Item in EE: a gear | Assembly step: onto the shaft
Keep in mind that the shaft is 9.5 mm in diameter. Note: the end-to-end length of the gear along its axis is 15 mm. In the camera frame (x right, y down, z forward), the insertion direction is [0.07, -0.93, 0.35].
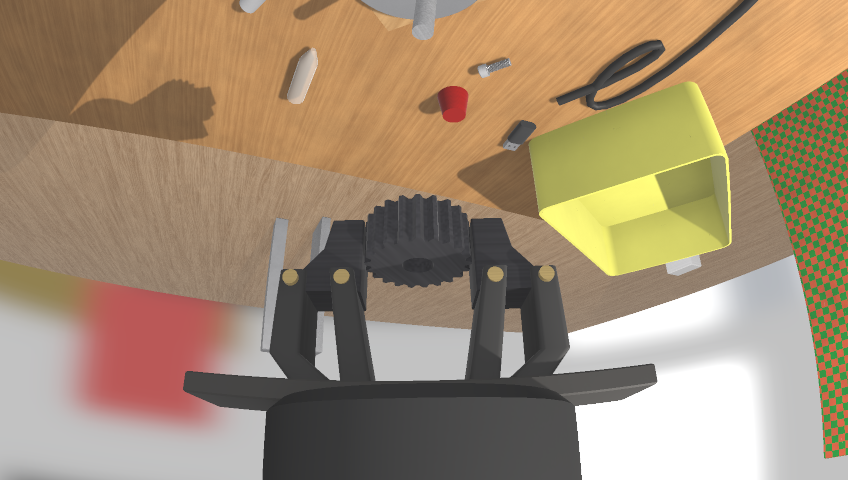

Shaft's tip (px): [422, 32]
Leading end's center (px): [417, 224]
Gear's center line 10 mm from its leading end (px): [417, 251]
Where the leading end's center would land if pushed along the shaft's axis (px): [434, 31]
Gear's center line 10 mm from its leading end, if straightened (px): [415, 253]

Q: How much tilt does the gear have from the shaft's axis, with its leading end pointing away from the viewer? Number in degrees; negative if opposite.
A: 11

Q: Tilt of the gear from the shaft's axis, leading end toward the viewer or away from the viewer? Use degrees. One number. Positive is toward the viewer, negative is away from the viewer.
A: -11

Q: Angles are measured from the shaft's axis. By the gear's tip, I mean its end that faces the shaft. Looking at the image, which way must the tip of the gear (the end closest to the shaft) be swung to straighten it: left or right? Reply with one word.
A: right

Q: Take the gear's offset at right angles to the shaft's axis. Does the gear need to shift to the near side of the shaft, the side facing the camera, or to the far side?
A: far
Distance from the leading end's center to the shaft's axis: 5 mm
